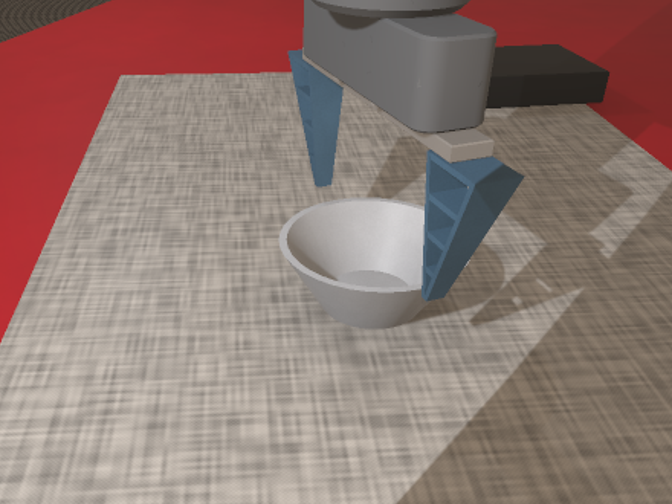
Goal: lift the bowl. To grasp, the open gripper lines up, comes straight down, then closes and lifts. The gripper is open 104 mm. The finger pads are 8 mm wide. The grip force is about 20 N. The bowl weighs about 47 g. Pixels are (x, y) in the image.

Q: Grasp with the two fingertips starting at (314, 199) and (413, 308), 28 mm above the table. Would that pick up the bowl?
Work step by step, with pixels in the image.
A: Way in: clear.
The fingers overlap it by 4 mm from their tips.
Width at the pads: 84 mm
Once gripped, the pads press on it head-on.
Weight: about 47 g
Center of mass: (371, 273), 7 mm horizontally from the middle of where it's gripped
The pads can hold that.
Answer: Yes.
